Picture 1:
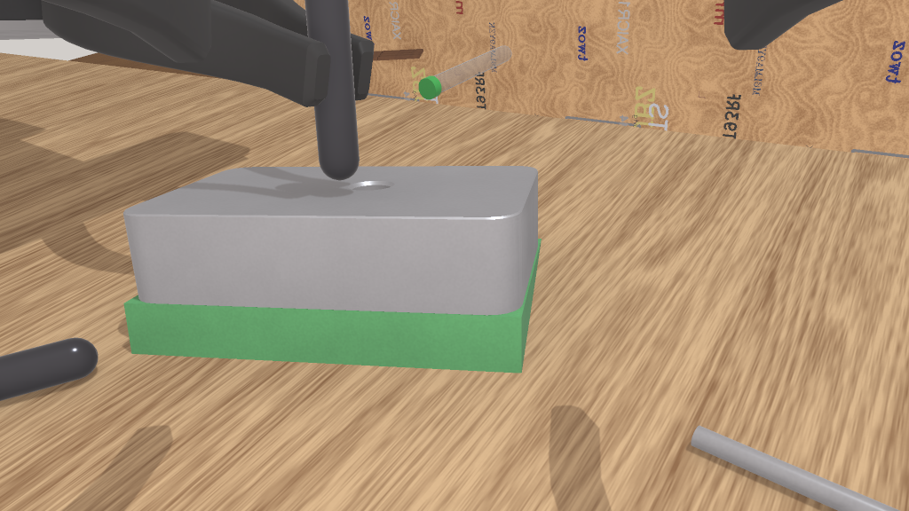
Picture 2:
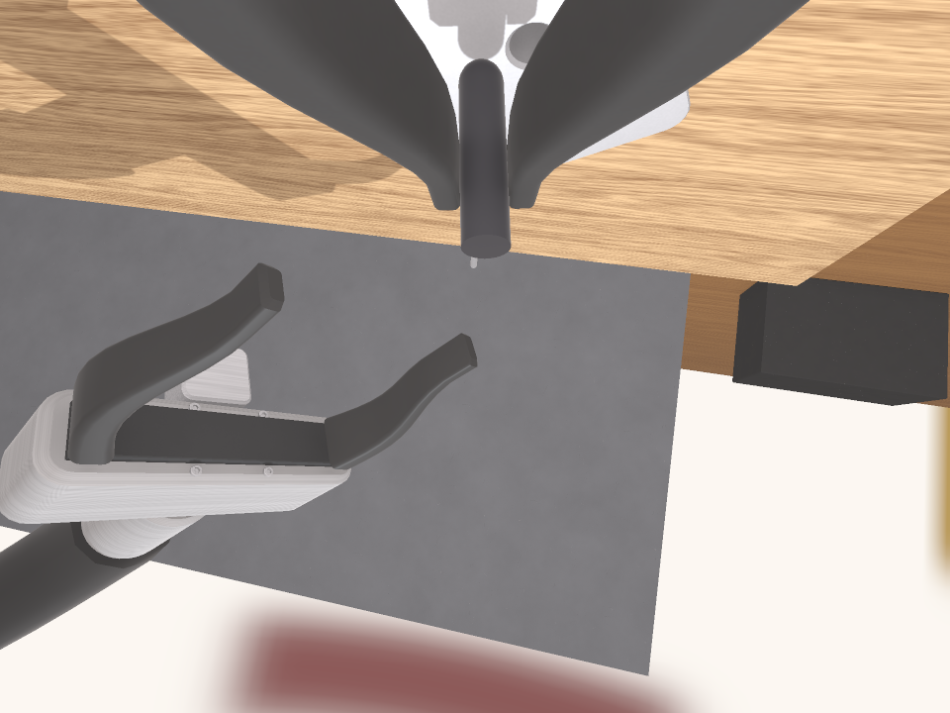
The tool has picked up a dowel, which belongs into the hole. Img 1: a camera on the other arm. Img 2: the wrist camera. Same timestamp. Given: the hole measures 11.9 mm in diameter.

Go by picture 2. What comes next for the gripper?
Shift the dowel 13.2 mm right. Then slide it straight in.
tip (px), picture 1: (340, 179)
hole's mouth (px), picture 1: (371, 185)
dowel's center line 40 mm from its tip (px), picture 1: (328, 31)
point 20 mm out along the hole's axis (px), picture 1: (366, 117)
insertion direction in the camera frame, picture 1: [0.04, 0.95, 0.31]
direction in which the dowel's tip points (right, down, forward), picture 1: [0.03, 0.95, 0.30]
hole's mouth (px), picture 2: (533, 47)
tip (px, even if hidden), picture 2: (480, 66)
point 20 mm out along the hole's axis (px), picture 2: (536, 114)
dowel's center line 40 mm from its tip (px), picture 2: (484, 208)
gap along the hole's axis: 4.2 mm
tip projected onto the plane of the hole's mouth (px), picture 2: (480, 53)
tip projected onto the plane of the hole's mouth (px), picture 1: (342, 194)
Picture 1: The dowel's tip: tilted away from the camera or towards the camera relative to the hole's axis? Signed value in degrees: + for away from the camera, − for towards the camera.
-0.5
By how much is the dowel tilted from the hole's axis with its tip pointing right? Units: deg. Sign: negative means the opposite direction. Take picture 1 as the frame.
-0.4
